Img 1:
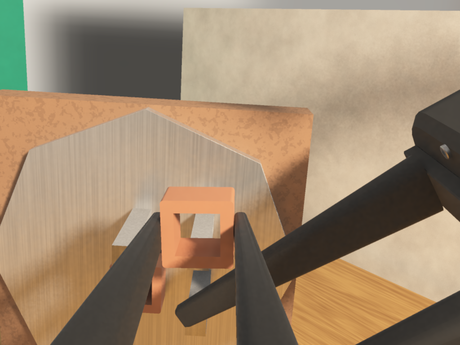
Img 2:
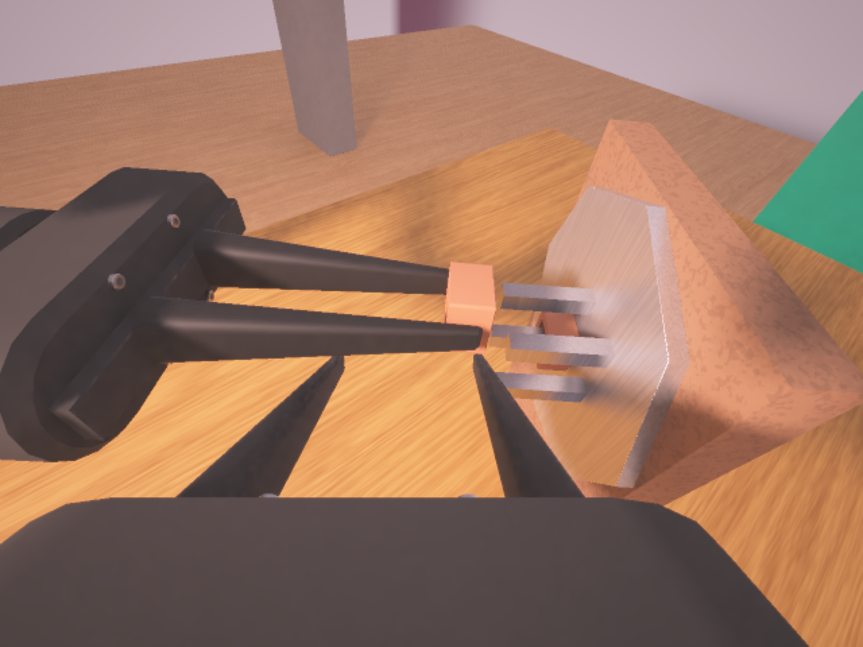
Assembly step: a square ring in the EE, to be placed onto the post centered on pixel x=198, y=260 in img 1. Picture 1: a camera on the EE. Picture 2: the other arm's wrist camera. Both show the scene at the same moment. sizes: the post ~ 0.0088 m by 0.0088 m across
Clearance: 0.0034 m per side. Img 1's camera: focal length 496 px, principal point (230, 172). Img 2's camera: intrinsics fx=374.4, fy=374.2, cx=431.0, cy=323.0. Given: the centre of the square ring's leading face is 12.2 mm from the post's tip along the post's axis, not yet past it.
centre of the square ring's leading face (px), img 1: (201, 218)
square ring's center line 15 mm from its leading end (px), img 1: (197, 234)
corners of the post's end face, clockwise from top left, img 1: (188, 249), (210, 250), (209, 271), (187, 269)
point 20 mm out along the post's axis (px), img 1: (194, 284)
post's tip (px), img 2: (507, 346)
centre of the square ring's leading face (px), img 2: (488, 309)
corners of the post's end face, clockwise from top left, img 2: (508, 332), (510, 348), (506, 361), (504, 344)
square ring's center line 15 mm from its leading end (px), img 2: (448, 306)
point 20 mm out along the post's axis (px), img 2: (460, 343)
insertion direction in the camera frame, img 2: [1.00, 0.07, 0.03]
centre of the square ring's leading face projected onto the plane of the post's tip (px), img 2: (520, 312)
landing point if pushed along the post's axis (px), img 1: (203, 206)
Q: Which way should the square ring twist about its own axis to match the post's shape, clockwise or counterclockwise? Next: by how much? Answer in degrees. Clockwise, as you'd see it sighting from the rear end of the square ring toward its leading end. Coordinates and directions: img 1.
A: clockwise, 3 degrees
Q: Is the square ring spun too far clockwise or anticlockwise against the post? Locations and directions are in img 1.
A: anticlockwise
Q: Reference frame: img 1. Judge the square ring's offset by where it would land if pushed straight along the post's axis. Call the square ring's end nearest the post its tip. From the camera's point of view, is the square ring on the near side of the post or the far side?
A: The near side.
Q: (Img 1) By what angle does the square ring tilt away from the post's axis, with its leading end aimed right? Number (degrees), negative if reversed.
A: +1
